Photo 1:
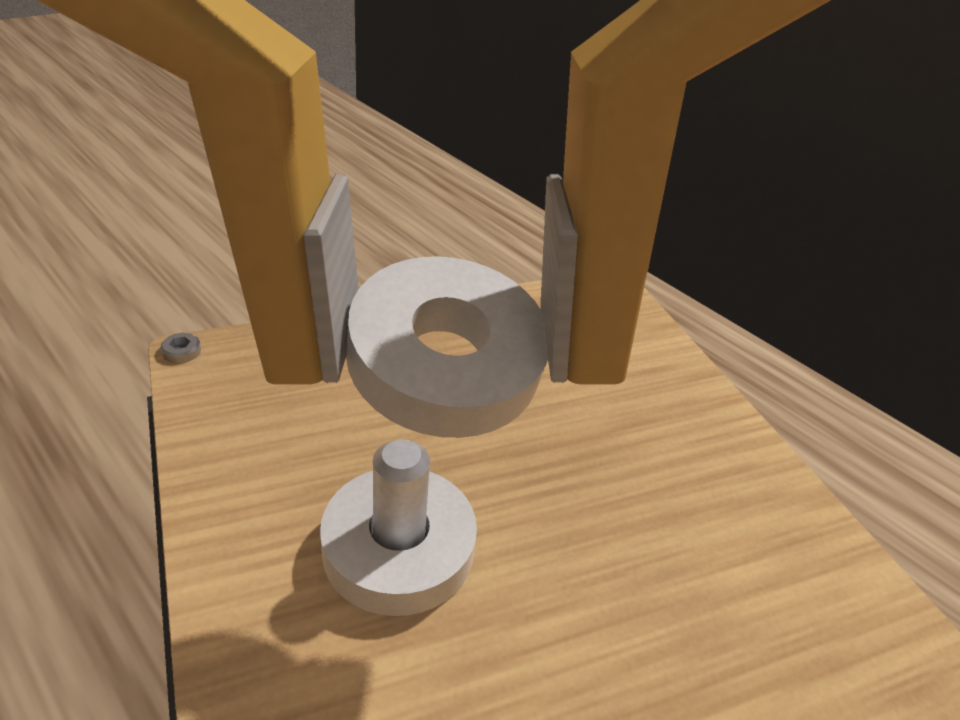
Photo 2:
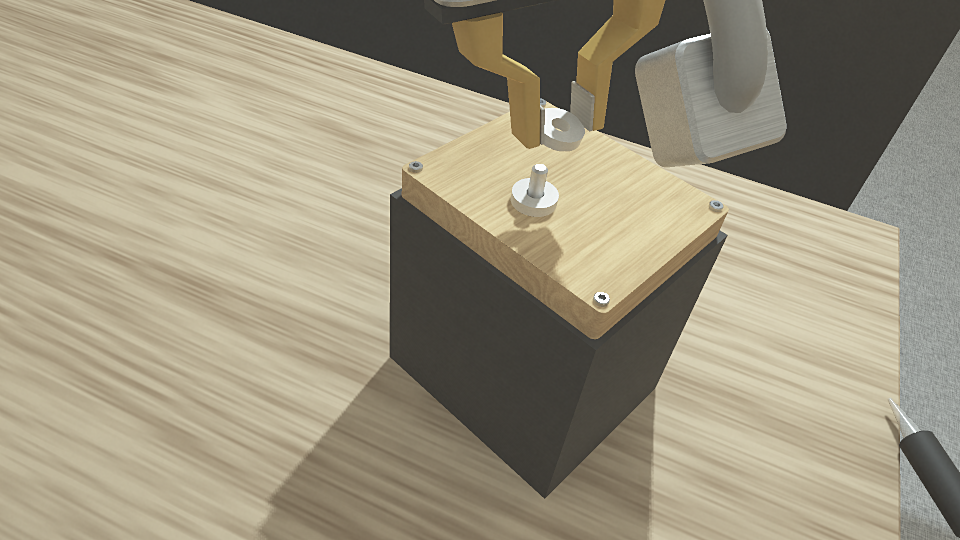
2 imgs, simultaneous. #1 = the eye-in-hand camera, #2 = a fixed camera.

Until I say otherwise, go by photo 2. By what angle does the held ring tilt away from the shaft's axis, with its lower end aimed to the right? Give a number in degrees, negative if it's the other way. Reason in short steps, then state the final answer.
Lower end at [556, 134]
10 mm back along its center line: [564, 116]
If it were straight, that would be at [560, 114]
The difference has a component of 4.0 px to the right
At about 2.46 px/mm, that's 4.0 / 2.46 = 1.6 mm
Its top leans asin(1.6 / 10) = 9° that way, so its lower end points to the left
Final answer: -9
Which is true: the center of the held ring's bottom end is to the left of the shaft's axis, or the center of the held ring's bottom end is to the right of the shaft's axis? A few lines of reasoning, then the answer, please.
Lower end at [556, 134], shaft at [540, 167]
Gap along the axis ≈ 16.6 mm
Pushed straight on, it lands at [550, 166]
Its miss has a component of 9.3 px to the right
Scale that way ≈ 2.3 px/mm
Offset = 9.3 / 2.3 = 4.0 mm
Final answer: Right
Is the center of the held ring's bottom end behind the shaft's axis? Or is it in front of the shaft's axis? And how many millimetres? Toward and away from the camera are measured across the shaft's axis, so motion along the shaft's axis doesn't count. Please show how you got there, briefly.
Photo 2: lower end at [556, 134], shaft at [540, 167]
Photo 1: lower end at [444, 359], shaft at [401, 454]
Let g be the gap along the axis, d the offset away from photo 2's camera, and s the offset to the right in photo 2
s ≈ 4.0 mm
In photo 2 it looks 14.4 mm out along the axis: 0.81 g + 0.59 d = 14.4
In photo 1 it looks 4.3 mm across the axis (right is positive): 0.62 d + 0.78 s = 4.3
Solving: g = 16.4 mm, d = 1.9 mm
Final answer: 1.9 mm behind
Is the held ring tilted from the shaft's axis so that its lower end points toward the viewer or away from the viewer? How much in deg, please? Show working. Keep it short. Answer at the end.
If it were straight, the held ring would be seen about 57° from end-on
It's seen about 53° from end-on
Its top leans 57 - 53 = 4° toward the viewer, so its lower end points away from the viewer
Final answer: 4° away
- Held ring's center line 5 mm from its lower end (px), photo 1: [451, 328]
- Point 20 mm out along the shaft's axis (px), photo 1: [405, 326]
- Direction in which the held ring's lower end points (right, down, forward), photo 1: [-0.18, 0.65, 0.74]
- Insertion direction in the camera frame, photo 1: [-0.09, 0.76, 0.64]
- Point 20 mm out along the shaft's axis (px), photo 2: [547, 128]
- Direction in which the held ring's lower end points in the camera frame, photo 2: [-0.24, 0.61, 0.76]
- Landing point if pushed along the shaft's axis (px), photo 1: [436, 461]
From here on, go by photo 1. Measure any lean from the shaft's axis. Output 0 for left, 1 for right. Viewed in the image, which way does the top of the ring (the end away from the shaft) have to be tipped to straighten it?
0
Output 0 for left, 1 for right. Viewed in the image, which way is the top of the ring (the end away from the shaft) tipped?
1
